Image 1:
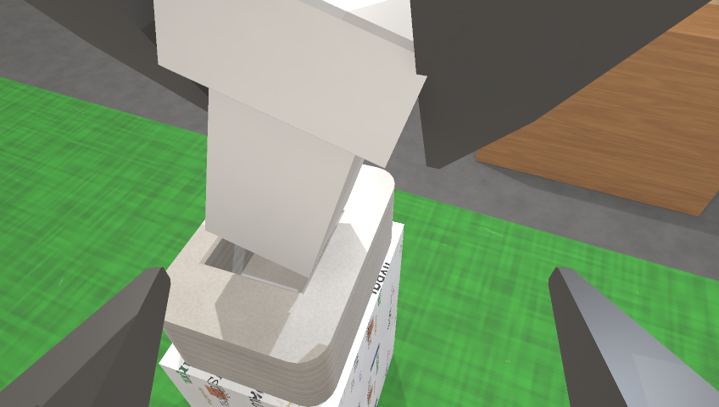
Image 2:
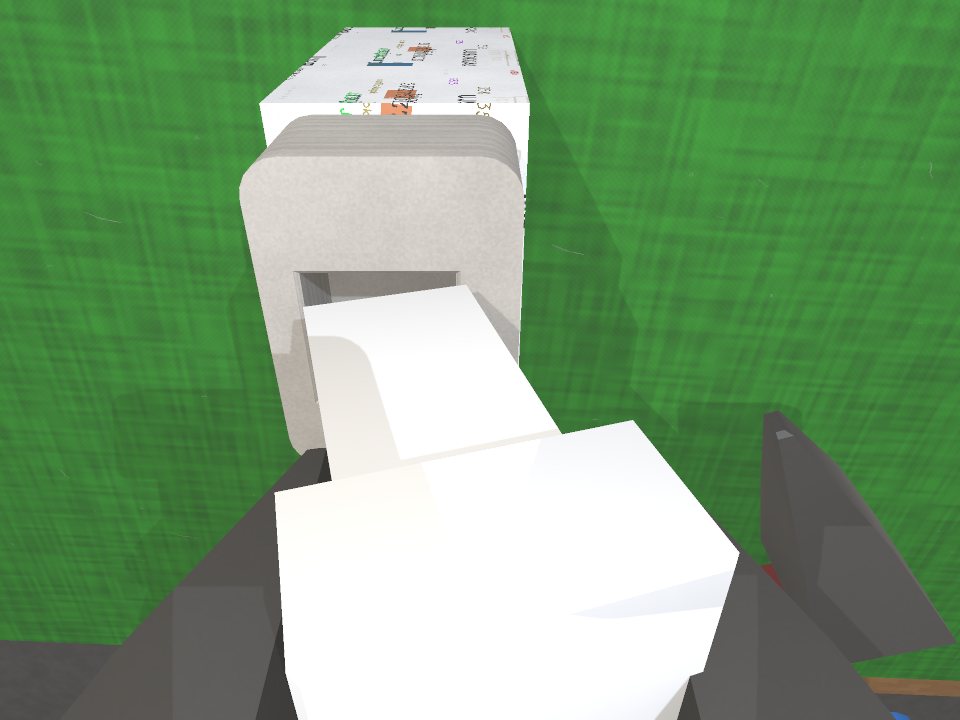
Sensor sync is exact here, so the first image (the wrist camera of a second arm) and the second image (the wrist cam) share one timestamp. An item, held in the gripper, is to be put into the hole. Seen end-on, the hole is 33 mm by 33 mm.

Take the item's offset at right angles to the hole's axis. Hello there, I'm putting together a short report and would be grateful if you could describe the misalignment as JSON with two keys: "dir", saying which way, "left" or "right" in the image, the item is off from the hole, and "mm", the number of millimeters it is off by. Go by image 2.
{"dir": "right", "mm": 3.0}

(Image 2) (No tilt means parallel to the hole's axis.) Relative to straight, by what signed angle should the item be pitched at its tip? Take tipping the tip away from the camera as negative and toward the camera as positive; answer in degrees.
+5.3°

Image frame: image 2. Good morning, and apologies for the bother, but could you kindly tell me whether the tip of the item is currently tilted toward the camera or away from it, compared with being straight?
Away

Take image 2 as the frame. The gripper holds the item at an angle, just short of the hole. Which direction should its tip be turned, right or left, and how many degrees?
Right, 16.0 degrees

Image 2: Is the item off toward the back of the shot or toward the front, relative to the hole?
Toward the front

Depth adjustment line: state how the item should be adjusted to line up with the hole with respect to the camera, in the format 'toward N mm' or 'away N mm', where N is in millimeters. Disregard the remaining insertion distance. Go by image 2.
away 1.8 mm

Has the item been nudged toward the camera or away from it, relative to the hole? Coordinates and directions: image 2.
Toward it
